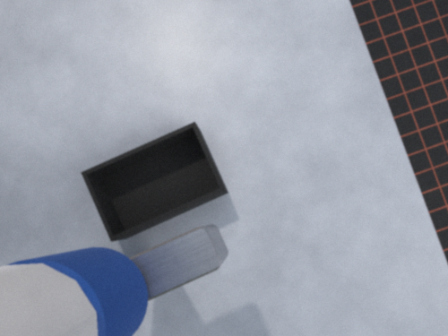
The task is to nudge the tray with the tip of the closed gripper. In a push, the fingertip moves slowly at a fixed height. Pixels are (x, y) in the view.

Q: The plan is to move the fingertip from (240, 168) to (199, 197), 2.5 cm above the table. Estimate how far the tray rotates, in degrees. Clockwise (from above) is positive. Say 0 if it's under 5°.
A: 16
